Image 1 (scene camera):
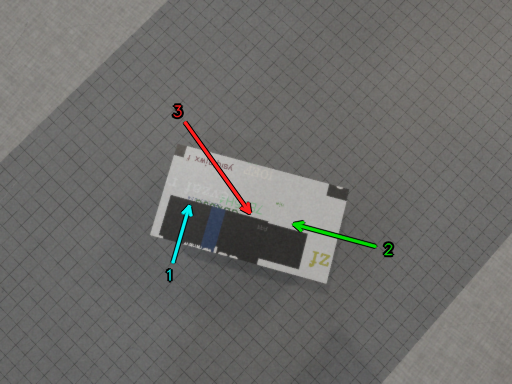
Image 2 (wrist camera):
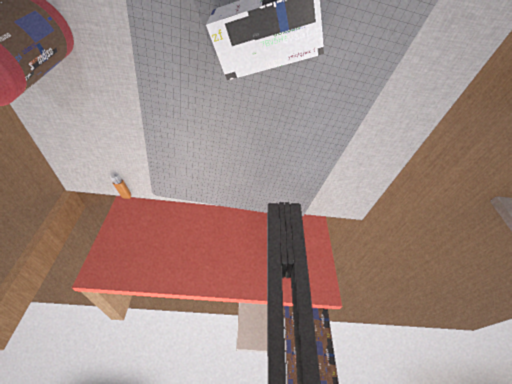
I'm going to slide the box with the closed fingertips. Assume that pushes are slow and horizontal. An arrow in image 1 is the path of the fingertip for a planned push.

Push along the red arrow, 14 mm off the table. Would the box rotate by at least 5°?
Yes
